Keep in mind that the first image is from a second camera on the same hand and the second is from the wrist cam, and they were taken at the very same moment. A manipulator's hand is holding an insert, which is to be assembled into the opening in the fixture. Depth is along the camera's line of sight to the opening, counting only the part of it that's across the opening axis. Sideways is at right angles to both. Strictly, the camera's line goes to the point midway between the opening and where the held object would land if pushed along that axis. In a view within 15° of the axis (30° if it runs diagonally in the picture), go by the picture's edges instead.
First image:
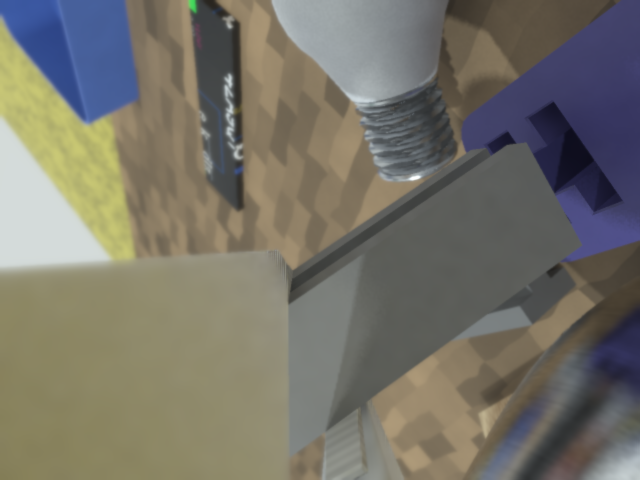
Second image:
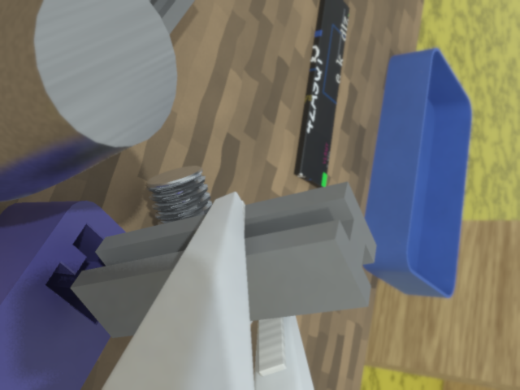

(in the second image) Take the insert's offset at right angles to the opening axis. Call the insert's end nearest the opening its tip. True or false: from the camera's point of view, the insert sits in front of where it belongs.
True
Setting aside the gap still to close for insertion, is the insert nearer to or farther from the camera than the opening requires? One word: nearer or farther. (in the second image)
nearer
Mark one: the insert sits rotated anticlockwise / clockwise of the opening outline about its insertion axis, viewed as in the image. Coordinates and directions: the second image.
clockwise
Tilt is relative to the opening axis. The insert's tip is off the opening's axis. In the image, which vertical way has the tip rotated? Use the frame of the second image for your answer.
Down
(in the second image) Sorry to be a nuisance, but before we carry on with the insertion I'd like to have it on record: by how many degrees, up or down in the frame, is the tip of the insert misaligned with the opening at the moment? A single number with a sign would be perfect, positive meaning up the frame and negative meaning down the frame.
-12°
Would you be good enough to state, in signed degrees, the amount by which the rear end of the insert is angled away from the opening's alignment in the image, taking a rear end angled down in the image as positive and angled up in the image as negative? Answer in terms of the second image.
-12°
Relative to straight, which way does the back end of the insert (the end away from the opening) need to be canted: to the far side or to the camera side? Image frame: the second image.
Camera side
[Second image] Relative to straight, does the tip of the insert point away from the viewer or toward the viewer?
toward
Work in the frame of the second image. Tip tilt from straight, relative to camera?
8° toward the camera.
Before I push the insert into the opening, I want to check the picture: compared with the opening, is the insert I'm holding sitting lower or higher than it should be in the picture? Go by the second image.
lower
